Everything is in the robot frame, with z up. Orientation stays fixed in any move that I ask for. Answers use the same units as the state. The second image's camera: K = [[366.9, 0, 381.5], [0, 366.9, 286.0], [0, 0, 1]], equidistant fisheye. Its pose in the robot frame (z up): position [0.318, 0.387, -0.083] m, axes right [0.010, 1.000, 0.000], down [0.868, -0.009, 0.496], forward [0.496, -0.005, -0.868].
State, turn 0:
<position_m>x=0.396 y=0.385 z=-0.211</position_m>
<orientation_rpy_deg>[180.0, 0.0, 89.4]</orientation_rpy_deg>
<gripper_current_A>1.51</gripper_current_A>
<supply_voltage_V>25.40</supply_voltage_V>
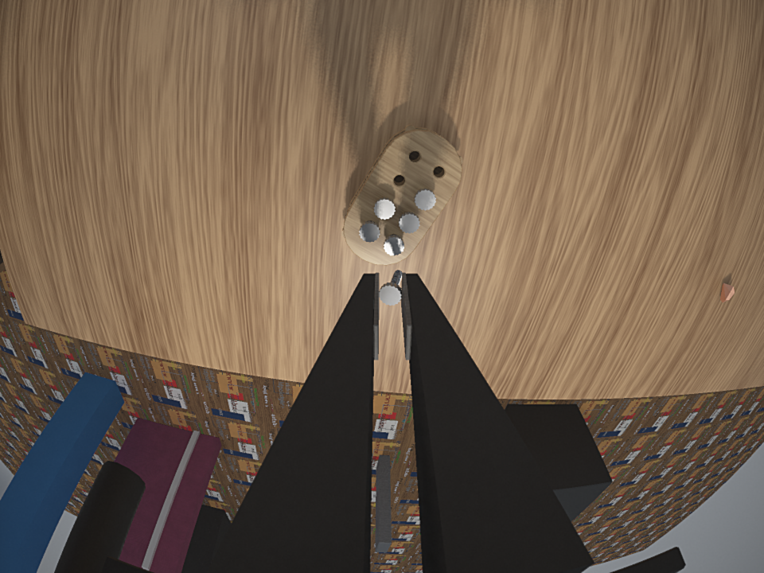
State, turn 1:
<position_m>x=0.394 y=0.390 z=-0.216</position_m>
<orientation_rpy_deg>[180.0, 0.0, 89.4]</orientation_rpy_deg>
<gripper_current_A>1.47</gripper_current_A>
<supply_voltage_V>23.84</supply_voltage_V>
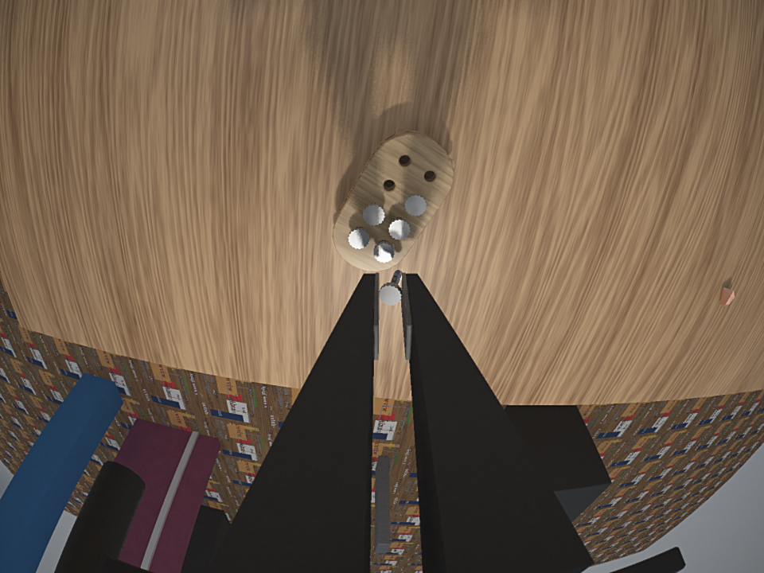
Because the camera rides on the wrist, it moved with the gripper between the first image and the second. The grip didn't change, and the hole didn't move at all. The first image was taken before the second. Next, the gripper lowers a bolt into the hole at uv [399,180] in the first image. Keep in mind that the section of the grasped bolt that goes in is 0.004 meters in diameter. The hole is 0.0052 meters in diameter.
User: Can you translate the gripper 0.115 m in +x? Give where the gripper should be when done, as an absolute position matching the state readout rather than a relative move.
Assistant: x=0.509 y=0.390 z=-0.216
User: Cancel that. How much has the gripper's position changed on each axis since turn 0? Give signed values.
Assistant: x=-0.002 y=0.005 z=-0.005
